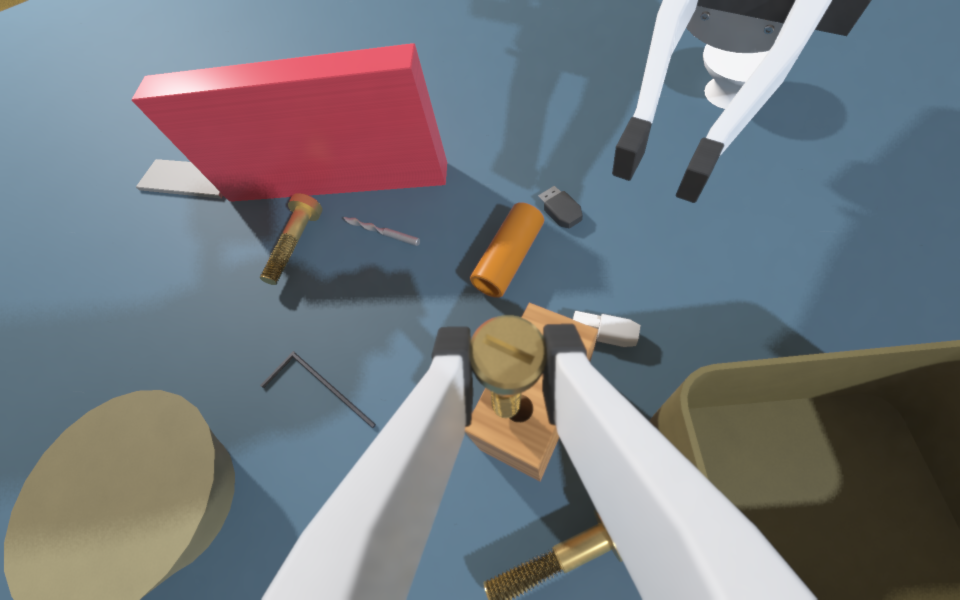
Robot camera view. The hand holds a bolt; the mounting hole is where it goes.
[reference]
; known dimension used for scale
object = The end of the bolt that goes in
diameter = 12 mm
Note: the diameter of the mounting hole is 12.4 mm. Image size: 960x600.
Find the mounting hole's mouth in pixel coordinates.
(519, 408)
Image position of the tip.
(505, 404)
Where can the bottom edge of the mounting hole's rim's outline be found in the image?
(519, 422)
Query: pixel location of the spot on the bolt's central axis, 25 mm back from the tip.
(506, 388)
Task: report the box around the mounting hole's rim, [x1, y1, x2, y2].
[505, 394, 533, 422]
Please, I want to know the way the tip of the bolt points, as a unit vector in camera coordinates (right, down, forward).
[0.04, 0.44, 0.90]
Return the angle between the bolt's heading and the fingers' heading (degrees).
46
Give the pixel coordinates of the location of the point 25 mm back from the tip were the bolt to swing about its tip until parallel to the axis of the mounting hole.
(499, 387)
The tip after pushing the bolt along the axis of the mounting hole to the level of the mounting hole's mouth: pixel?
(506, 407)
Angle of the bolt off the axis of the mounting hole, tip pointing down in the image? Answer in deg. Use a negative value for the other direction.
-1
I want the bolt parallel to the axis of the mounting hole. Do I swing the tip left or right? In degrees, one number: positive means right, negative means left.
6
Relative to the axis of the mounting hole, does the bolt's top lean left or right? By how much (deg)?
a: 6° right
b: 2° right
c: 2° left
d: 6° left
a
